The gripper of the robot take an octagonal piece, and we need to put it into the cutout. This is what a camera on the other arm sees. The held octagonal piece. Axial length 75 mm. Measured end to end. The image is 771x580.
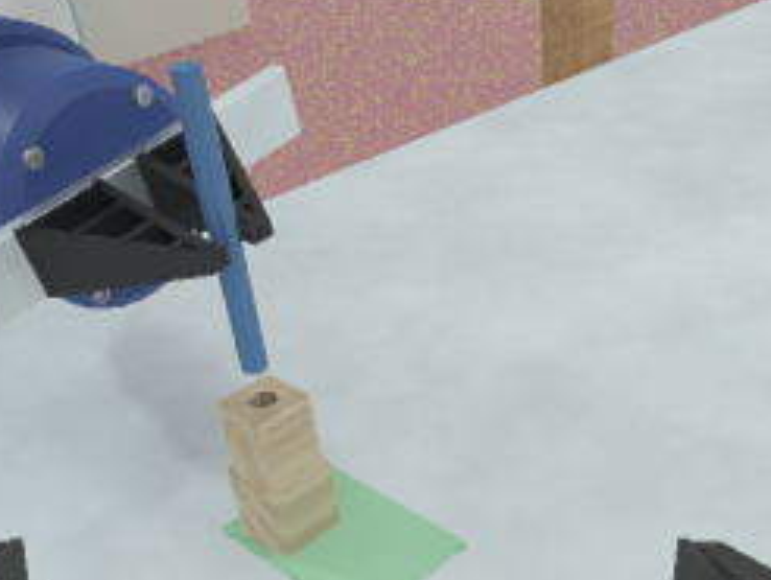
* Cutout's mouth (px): (262, 399)
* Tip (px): (255, 368)
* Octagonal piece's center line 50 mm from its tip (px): (211, 180)
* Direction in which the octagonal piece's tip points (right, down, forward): [0.12, 0.73, 0.67]
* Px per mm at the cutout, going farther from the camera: 2.0
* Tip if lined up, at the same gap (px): (255, 368)
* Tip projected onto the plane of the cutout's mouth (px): (262, 398)
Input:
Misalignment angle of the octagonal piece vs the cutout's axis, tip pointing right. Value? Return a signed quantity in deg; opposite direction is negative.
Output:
0
